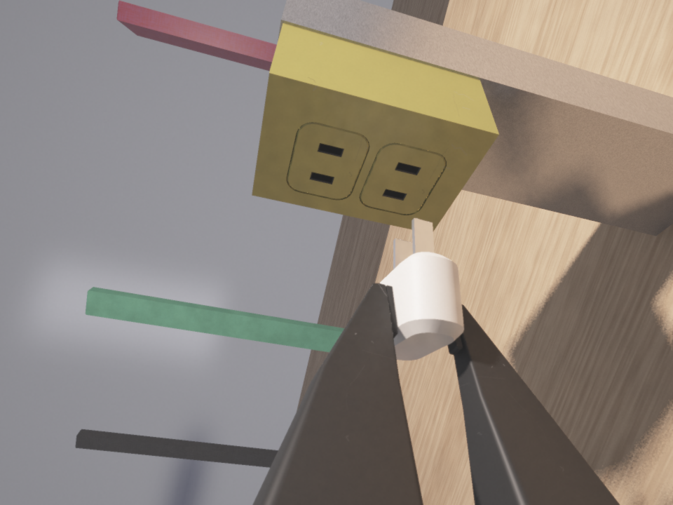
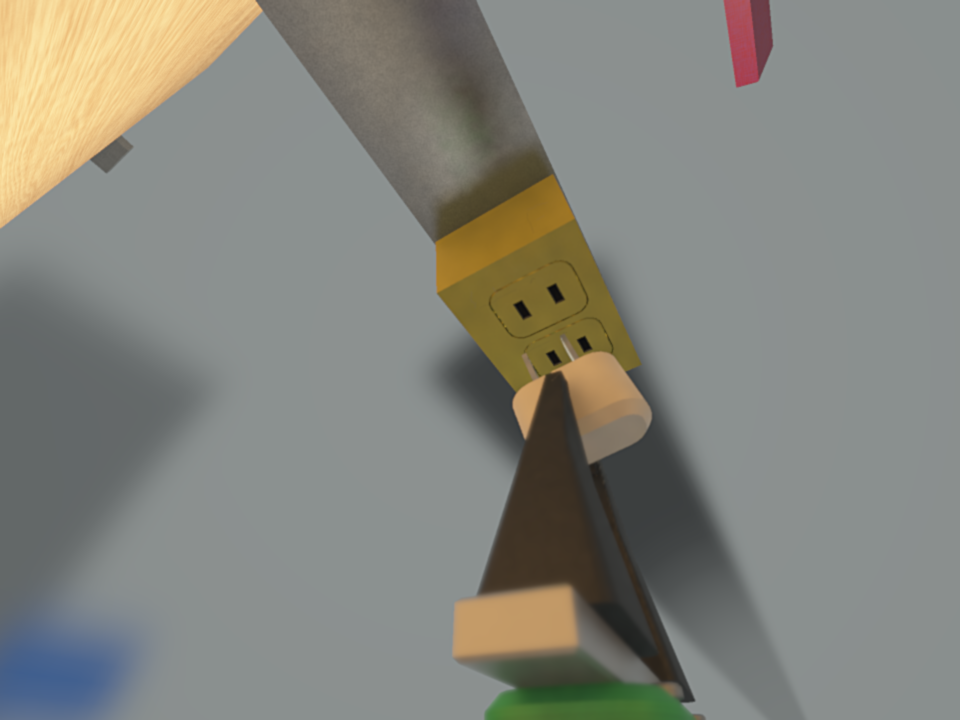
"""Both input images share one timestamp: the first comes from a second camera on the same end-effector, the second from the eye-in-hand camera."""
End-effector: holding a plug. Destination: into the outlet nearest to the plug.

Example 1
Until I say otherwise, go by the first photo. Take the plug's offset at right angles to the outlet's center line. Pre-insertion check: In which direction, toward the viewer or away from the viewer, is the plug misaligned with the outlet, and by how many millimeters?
Toward the viewer, 1 mm
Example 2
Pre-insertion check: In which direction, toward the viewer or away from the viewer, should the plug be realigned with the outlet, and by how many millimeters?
Away from the viewer, 1 mm
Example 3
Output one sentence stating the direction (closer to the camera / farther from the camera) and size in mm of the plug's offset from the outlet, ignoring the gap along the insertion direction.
The plug is 1 mm closer to the camera.
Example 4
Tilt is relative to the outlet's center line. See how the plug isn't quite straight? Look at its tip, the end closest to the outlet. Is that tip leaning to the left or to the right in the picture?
Right
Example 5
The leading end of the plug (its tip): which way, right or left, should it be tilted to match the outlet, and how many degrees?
Left, 3°
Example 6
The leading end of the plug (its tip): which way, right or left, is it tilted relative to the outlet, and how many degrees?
Right, 3°
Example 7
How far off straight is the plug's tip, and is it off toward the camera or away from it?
8°, toward the camera
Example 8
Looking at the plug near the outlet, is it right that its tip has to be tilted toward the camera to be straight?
No
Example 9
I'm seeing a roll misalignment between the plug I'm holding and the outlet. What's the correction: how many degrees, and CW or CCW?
5° CCW
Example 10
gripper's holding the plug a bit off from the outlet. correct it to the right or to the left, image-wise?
to the left
